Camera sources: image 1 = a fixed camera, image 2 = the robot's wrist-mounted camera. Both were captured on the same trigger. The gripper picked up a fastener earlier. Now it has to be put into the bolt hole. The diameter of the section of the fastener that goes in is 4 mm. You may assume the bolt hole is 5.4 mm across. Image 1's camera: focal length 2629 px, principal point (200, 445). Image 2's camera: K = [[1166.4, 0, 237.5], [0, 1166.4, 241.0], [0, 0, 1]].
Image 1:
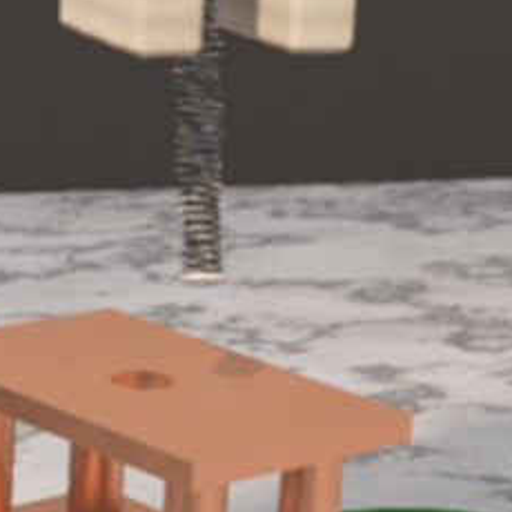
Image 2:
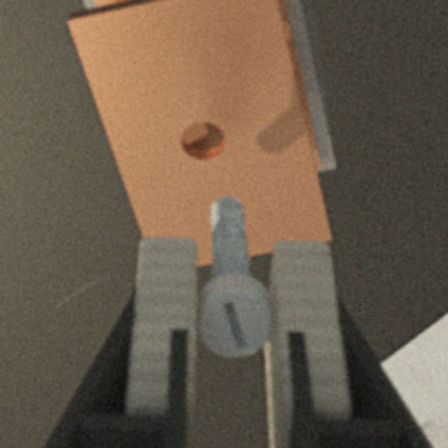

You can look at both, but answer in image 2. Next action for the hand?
Swing the fastener's rear end 12 degrees away from the camera, pivoting on its tip. Shift the fastener 2.9 mm left and 3.8 mm towards the camera. Then guide it straight in.
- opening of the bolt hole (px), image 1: (143, 380)
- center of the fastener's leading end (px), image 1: (202, 277)
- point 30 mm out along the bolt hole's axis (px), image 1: (163, 11)
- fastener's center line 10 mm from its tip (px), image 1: (199, 151)
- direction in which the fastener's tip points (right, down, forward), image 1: [0.02, 0.99, 0.12]
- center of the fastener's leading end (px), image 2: (227, 210)
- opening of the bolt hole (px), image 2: (203, 141)
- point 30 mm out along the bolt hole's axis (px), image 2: (201, 297)
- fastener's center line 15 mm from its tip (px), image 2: (231, 267)
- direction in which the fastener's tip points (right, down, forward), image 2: [-0.03, -0.42, 0.91]
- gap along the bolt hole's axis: 9.3 mm
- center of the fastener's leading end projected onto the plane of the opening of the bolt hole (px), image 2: (226, 167)
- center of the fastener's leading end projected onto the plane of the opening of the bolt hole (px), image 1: (196, 389)
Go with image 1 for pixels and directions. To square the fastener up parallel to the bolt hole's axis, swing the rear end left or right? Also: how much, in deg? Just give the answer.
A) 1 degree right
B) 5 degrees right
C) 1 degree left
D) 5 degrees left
B
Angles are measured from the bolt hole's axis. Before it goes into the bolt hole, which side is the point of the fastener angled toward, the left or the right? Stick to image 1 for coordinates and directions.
It's angled toward the right.
